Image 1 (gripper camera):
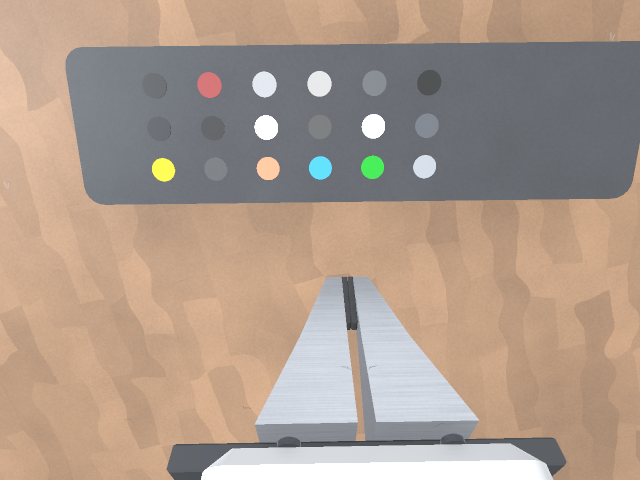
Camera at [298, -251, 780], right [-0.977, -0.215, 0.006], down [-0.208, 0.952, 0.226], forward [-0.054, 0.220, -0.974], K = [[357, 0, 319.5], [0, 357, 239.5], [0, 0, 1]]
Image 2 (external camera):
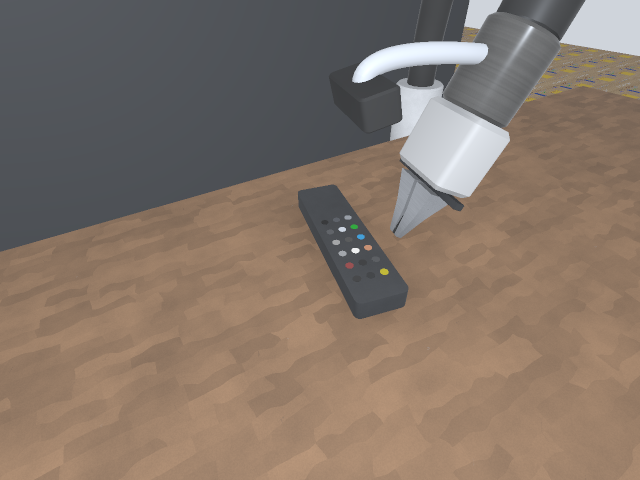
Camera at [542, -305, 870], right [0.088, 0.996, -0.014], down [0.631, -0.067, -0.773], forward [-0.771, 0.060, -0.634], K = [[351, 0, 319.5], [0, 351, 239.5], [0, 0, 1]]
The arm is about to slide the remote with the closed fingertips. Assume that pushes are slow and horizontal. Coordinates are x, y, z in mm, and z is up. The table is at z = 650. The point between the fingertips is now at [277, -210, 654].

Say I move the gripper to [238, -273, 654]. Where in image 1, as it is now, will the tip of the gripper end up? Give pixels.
[502, 130]

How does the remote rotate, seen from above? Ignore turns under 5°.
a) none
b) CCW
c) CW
b
